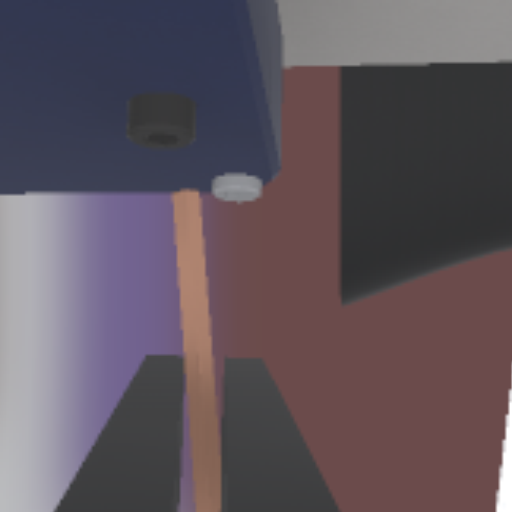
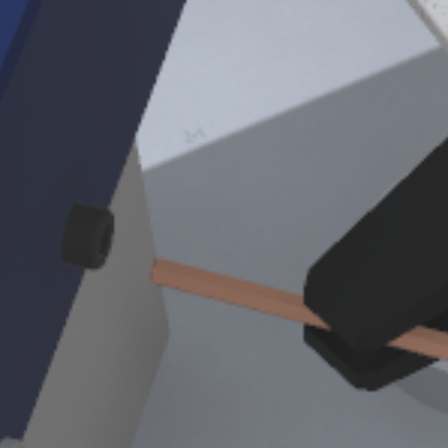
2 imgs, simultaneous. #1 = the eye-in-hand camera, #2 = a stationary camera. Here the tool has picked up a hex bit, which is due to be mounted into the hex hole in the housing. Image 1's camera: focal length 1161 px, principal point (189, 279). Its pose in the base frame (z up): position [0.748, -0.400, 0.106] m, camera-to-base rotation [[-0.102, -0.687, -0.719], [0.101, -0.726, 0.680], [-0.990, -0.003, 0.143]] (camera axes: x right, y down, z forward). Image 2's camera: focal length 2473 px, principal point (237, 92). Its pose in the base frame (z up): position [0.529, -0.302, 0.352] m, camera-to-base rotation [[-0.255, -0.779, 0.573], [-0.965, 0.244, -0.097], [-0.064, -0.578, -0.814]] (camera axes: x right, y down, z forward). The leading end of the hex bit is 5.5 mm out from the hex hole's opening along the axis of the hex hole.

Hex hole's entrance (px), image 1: (161, 139)
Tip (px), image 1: (185, 193)
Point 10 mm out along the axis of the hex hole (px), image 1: (157, 234)
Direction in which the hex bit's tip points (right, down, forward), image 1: [-0.07, -0.97, 0.24]
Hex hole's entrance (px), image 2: (105, 240)
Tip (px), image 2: (153, 269)
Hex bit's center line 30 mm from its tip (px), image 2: (421, 340)
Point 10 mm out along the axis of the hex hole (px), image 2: (193, 258)
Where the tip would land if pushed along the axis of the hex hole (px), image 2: (105, 259)
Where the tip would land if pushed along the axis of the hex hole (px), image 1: (187, 142)

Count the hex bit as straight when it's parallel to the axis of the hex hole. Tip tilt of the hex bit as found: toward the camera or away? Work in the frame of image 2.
As found, the tip is tilted 6° toward the camera.

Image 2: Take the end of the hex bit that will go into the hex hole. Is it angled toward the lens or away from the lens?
Toward the lens

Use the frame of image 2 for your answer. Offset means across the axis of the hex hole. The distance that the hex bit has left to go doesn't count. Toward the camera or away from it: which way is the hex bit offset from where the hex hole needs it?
Away

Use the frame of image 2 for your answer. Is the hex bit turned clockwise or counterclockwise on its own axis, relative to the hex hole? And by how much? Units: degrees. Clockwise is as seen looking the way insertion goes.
Hard to tell from this view: somewhere between 33 degrees clockwise and 3 degrees clockwise. A closer look or another angle would help.

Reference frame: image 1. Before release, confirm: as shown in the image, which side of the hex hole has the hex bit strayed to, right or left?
Right

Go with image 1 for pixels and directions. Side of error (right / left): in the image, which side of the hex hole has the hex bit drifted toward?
Right

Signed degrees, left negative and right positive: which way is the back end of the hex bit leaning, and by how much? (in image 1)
+6°
